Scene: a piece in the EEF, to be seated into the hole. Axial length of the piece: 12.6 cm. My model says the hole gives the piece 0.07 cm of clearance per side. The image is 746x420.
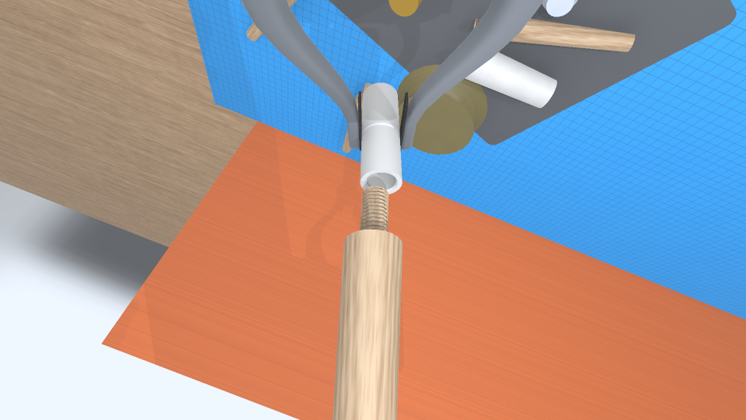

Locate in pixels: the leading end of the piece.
(375, 193)

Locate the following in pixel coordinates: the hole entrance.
(381, 182)

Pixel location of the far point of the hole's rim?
(381, 191)

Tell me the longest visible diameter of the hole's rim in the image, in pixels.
29

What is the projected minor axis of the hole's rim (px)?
18

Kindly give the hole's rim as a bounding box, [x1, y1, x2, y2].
[366, 173, 395, 191]

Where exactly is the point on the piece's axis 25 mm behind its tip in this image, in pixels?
(372, 252)

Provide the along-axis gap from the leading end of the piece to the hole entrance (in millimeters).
5.6

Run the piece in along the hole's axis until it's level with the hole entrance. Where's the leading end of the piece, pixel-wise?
(375, 181)

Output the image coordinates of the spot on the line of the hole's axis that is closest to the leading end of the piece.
(381, 194)

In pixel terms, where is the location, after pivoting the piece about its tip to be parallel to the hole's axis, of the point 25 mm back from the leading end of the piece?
(375, 253)

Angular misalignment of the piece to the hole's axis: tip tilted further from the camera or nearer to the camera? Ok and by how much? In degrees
1.5° further

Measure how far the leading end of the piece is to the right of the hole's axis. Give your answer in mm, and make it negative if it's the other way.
-2.2

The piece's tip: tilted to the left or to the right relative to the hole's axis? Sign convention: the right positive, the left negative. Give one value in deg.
2.2

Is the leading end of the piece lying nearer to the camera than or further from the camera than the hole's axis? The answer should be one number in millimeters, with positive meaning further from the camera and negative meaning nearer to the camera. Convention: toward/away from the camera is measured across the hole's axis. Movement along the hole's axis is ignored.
-0.8

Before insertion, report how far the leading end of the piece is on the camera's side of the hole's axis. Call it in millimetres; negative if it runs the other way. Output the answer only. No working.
0.8
